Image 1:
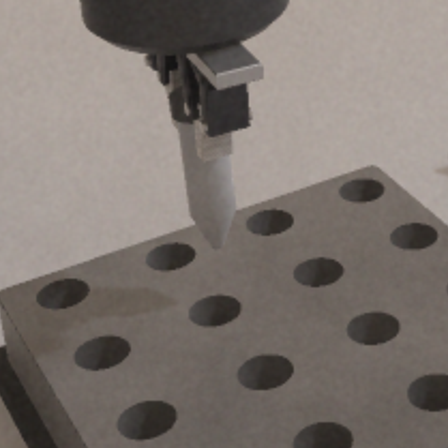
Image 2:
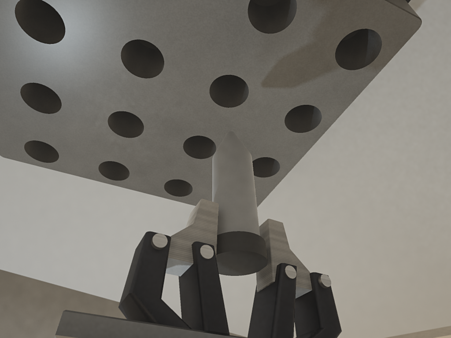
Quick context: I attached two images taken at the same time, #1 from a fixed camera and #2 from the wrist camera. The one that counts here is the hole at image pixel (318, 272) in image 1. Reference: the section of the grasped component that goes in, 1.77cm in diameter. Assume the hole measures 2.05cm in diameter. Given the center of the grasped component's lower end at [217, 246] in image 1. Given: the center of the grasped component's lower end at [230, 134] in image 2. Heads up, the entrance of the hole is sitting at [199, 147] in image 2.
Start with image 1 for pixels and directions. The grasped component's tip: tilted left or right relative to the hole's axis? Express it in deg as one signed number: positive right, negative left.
1
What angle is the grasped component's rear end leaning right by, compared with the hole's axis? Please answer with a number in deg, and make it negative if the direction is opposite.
-1
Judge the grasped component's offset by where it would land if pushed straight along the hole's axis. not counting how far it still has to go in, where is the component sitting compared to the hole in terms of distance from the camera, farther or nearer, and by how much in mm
nearer, 12.1 mm
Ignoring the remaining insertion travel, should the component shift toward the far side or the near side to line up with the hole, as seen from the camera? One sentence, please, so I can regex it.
It should shift toward the far side.
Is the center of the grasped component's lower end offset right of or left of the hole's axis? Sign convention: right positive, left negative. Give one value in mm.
-38.1
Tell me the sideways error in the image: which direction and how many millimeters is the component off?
Left, 38.1 mm
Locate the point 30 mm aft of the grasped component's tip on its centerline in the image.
[208, 177]
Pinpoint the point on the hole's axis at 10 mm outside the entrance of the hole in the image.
[317, 251]
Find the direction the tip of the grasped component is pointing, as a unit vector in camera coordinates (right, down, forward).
[0.04, 0.93, 0.36]
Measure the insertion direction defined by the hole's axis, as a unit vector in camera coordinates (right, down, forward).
[0.01, 0.92, 0.40]
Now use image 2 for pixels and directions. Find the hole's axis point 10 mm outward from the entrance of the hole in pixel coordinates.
[198, 159]
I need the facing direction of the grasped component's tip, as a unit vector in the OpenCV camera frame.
[-0.02, -0.77, 0.64]
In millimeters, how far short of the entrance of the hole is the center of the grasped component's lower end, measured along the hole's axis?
25.6 mm
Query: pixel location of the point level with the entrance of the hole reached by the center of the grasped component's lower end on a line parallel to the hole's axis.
[231, 101]
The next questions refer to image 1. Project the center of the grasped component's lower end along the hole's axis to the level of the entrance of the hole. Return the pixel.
[223, 301]
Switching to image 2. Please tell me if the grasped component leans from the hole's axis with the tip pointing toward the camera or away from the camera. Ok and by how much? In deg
toward, 1 deg
